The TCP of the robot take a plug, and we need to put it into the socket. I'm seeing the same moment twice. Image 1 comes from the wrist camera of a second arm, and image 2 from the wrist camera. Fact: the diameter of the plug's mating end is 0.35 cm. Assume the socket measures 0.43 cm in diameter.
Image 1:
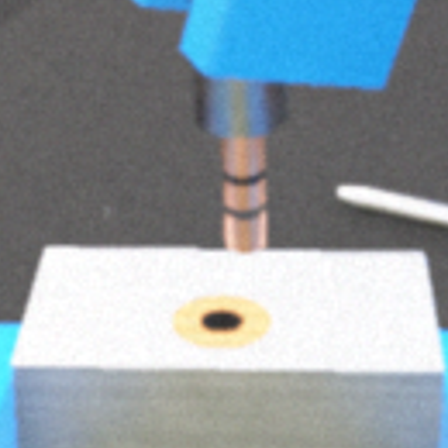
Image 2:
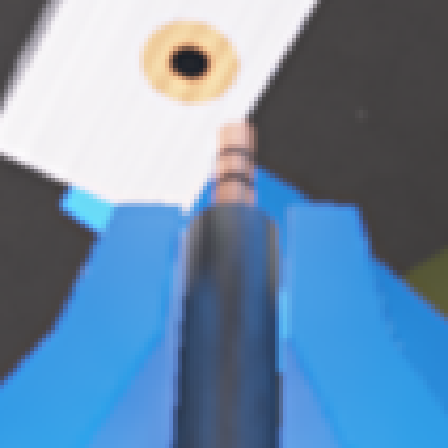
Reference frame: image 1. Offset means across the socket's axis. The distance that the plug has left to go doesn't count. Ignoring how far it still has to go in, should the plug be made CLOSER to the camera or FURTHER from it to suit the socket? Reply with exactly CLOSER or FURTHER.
FURTHER
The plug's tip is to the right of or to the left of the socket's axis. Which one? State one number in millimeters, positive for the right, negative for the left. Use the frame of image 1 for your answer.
2.3
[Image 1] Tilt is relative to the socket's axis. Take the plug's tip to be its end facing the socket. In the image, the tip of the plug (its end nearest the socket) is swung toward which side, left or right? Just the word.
right
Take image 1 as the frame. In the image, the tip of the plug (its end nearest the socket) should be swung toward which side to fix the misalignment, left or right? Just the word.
left
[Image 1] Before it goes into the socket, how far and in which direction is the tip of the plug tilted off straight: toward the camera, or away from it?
6° away from the camera
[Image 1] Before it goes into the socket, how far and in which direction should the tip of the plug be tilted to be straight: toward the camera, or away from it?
6° toward the camera
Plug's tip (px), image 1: (246, 247)
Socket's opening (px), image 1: (221, 321)
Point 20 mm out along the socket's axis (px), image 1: (221, 131)
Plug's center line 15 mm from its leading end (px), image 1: (241, 103)
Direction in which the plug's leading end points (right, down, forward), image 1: [0.02, 0.89, 0.46]
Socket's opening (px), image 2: (189, 62)
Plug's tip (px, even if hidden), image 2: (234, 130)
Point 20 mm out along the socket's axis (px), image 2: (160, 188)
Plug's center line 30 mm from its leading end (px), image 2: (228, 382)
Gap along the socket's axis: 10.9 mm
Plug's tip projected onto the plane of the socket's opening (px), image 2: (246, 65)
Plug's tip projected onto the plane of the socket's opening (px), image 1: (245, 351)
